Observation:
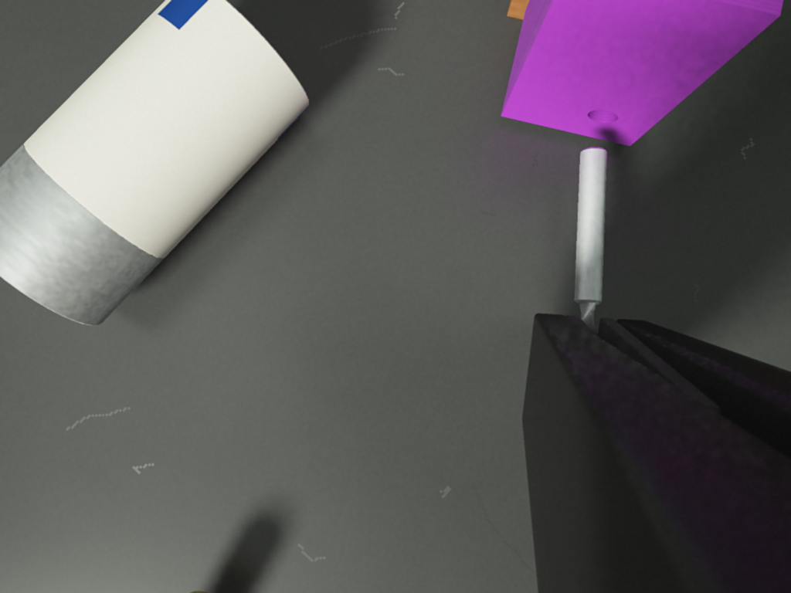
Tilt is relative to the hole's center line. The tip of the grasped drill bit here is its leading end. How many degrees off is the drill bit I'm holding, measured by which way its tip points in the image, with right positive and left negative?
-10°

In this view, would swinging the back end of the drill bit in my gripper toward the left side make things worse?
No
